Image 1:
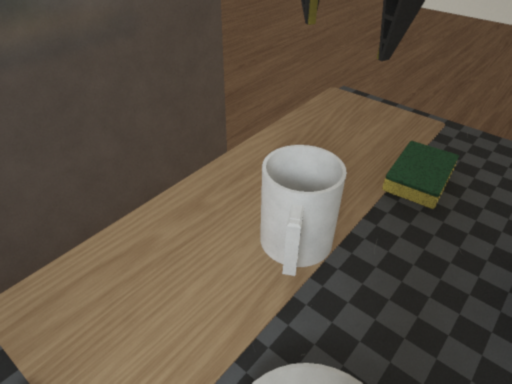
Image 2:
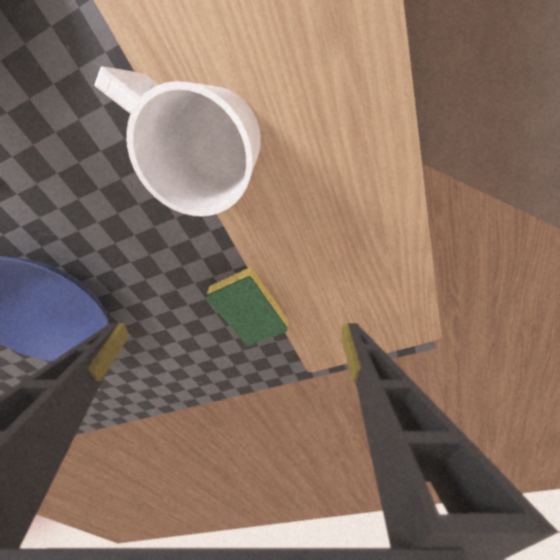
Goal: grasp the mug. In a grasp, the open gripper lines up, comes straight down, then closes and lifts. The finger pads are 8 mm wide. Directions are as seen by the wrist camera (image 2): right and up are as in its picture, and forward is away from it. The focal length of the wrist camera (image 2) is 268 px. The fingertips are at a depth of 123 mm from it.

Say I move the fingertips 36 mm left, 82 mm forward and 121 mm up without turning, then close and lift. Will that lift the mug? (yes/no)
yes

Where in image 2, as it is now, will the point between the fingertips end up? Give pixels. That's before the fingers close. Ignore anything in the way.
[205, 150]

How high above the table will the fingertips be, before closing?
61 mm

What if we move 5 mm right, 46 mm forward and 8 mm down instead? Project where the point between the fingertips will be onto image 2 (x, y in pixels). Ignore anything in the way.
[254, 328]

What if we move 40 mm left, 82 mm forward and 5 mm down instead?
[200, 316]
